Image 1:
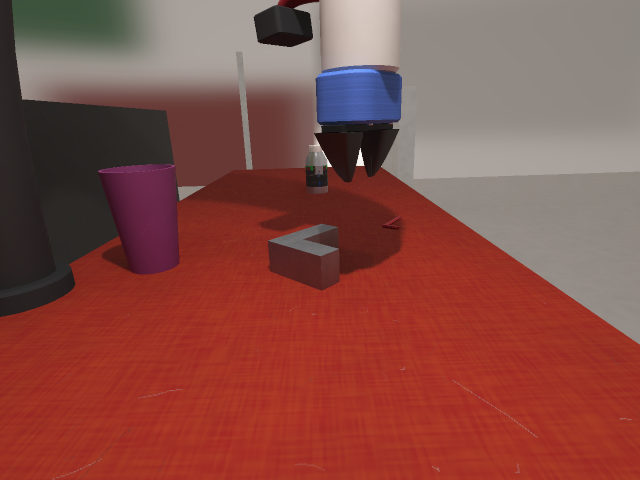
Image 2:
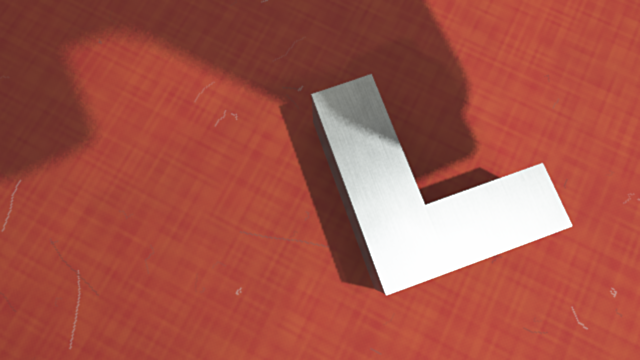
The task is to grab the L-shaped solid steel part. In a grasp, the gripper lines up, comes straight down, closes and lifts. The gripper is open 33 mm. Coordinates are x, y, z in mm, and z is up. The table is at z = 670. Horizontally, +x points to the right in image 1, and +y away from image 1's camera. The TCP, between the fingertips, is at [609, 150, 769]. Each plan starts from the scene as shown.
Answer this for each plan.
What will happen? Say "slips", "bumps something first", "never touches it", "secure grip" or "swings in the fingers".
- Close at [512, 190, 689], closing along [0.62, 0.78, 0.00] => never touches it
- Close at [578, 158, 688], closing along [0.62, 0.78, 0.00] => bumps something first
